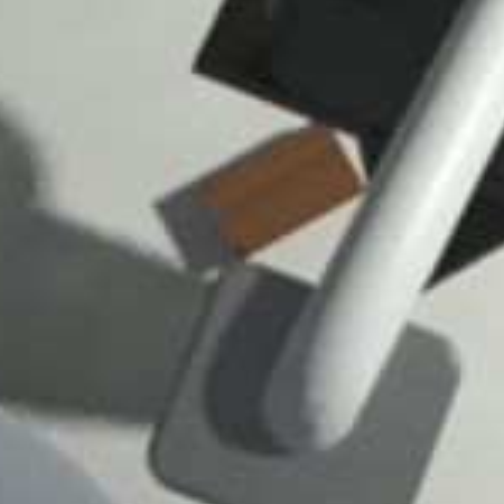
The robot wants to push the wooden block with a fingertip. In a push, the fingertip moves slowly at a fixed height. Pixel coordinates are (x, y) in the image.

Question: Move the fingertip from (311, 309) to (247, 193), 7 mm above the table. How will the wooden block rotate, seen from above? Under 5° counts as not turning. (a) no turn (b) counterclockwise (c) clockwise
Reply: c
